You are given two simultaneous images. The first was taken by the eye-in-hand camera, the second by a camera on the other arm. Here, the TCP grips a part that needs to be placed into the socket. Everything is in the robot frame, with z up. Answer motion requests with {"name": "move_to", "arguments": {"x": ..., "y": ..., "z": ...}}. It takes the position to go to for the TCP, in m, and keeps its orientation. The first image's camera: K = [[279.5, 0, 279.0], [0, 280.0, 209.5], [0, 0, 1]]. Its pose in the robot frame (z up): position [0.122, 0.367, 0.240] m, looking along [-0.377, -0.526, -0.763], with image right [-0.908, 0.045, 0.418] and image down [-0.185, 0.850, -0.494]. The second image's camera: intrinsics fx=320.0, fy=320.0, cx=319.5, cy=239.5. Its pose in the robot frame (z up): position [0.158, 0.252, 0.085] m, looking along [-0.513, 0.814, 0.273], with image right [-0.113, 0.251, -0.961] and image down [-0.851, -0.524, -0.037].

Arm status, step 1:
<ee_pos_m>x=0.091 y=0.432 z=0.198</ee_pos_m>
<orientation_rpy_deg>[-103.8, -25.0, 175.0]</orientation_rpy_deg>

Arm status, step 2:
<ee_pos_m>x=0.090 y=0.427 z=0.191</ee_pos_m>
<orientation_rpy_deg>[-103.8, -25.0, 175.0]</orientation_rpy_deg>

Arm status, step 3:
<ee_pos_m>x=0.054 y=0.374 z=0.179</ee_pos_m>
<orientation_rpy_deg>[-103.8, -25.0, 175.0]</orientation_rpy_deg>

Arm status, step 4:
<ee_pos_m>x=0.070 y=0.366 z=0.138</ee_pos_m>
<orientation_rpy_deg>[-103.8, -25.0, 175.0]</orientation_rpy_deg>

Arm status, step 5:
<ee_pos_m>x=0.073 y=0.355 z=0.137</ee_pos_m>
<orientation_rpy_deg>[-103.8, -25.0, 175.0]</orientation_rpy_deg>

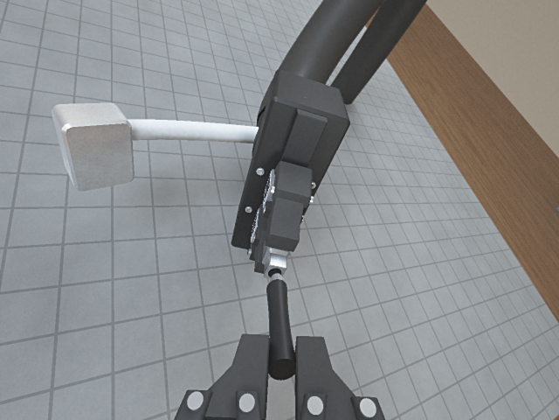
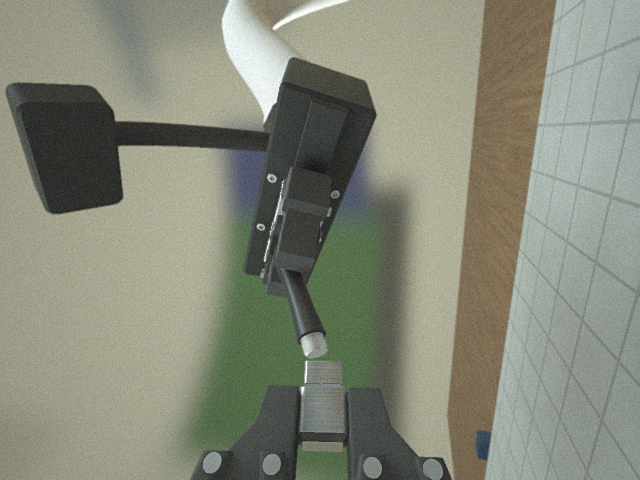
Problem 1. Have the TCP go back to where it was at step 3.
{"name": "move_to", "arguments": {"x": 0.054, "y": 0.374, "z": 0.179}}

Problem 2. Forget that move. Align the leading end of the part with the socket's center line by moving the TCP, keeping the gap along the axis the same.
{"name": "move_to", "arguments": {"x": 0.073, "y": 0.356, "z": 0.135}}

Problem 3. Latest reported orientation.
[-103.8, -25.0, 175.0]
